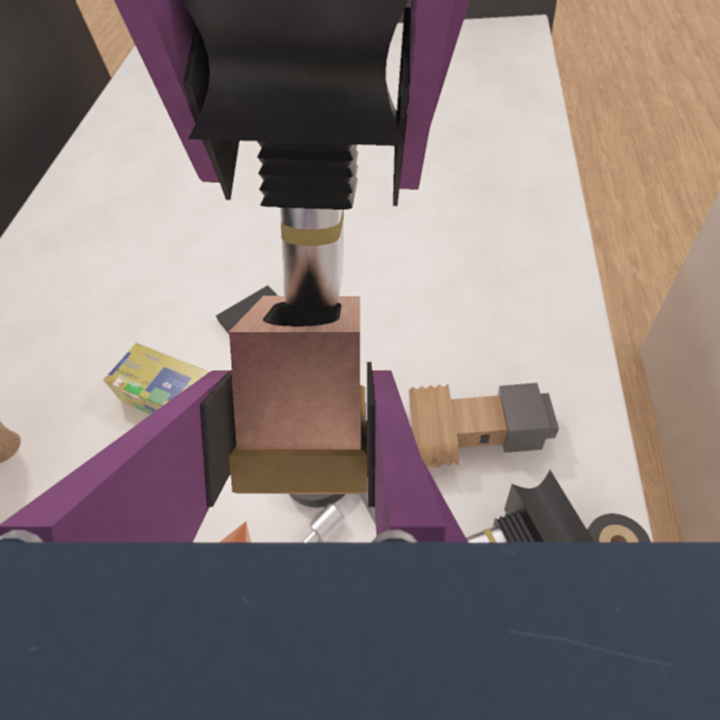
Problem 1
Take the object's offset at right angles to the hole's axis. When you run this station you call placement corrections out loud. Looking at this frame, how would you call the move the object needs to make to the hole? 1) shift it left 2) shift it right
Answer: 1
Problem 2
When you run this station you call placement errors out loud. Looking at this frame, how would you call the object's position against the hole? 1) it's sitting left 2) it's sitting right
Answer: 2
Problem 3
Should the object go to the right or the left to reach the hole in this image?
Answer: The left
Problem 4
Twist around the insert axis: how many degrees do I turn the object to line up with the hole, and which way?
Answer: 2°, counterclockwise
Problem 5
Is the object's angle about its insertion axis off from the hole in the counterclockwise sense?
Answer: No.
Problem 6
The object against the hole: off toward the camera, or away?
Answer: away
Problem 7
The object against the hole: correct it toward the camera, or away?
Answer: toward the camera
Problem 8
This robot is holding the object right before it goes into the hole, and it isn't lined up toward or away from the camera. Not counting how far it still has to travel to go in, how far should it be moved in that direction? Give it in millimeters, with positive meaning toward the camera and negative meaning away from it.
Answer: +13.8 mm
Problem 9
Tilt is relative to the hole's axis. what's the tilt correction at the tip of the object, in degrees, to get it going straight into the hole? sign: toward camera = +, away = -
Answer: +13°
